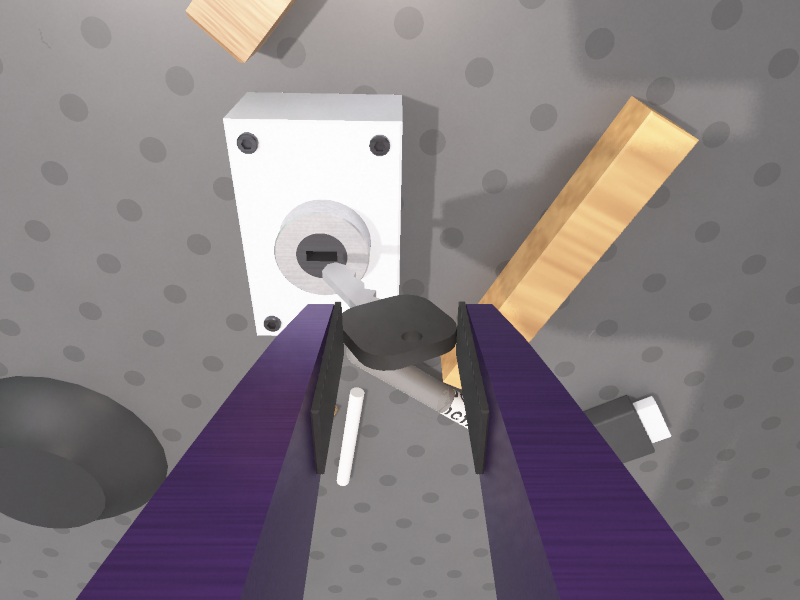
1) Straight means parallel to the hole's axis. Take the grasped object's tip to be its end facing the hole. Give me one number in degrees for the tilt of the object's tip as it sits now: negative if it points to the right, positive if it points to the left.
+26°
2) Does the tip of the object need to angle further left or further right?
Further right
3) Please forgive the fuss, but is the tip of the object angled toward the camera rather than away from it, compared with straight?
No
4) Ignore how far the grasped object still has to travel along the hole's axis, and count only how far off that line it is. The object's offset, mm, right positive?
3.1 mm
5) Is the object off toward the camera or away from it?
toward
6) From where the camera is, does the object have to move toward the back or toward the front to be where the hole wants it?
back
